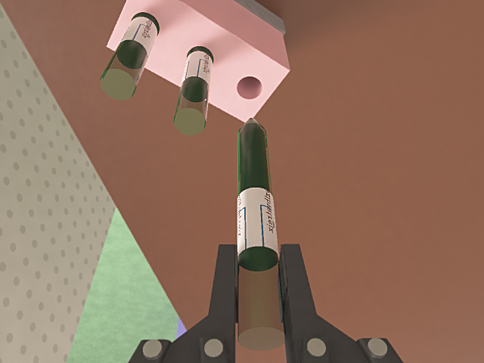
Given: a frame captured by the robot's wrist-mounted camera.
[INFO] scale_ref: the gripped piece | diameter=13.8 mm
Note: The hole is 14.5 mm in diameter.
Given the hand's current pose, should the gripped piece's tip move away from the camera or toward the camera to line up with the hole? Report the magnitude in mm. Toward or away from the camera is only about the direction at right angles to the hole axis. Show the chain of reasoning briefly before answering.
Tip at [251, 120], hole at [249, 88]
Gap along the axis ≈ 38.5 mm
Pushed straight in, it lands at [249, 83]
Its miss has a component of 4.9 px toward the camera
Scale that way ≈ 1.61 px/mm
Offset = 4.9 / 1.61 = 3.0 mm
Answer: Away, 3.0 mm
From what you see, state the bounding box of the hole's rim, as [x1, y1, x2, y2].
[236, 76, 262, 99]
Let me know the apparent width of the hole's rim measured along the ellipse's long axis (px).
26 px
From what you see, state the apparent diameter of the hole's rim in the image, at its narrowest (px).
23 px
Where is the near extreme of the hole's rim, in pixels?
[248, 76]
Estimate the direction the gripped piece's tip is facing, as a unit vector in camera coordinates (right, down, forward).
[-0.01, -0.67, 0.75]
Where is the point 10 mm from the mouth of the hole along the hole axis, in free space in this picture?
[249, 96]
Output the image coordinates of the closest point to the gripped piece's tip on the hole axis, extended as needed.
[251, 125]
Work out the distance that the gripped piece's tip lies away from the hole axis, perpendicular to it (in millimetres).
3.1 mm
